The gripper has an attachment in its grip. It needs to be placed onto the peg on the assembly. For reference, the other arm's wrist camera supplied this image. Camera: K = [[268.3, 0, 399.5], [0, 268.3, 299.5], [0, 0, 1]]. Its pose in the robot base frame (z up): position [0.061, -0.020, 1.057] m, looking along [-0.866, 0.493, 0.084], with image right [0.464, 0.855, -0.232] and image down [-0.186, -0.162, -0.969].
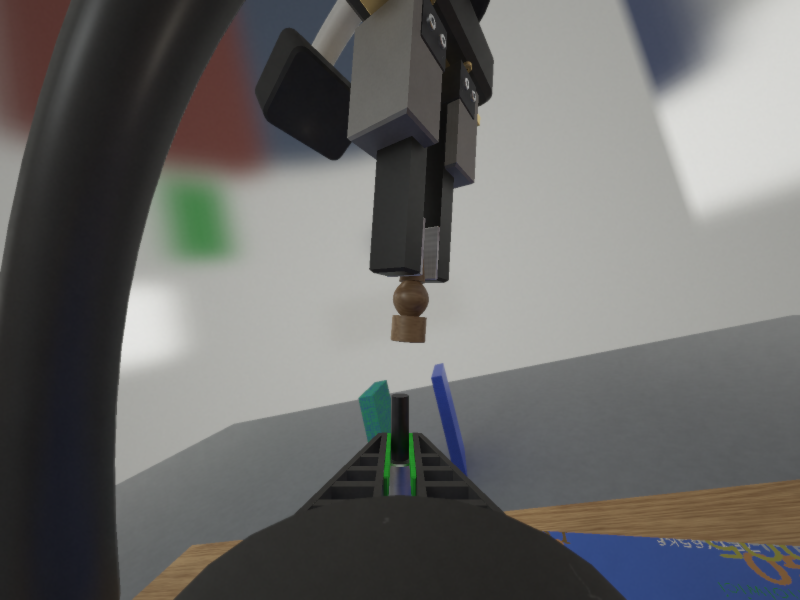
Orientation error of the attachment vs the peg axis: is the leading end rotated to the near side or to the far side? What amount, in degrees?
Far side, 3°

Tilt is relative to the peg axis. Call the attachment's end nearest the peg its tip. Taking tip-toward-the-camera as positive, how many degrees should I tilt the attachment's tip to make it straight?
3 degrees

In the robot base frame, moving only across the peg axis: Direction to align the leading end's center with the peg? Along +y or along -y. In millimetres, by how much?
-y, 2 mm

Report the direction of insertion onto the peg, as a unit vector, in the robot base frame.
[-0.07, -0.22, -0.97]

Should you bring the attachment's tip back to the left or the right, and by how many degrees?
The right, 4°

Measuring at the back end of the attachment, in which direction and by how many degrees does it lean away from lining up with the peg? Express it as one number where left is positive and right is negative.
-4°

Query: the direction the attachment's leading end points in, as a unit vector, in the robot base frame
[-0.15, -0.26, -0.95]
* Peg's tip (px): (399, 395)
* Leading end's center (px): (407, 341)
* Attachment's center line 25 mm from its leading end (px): (412, 282)
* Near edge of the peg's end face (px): (399, 397)
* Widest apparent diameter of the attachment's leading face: 35 px
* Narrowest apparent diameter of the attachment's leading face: 3 px
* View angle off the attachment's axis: 86°
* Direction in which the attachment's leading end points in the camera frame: [-0.08, 0.99, -0.08]
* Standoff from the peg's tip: 22 mm
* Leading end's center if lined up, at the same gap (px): (399, 341)
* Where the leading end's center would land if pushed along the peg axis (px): (407, 396)
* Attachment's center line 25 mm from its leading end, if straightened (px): (407, 282)
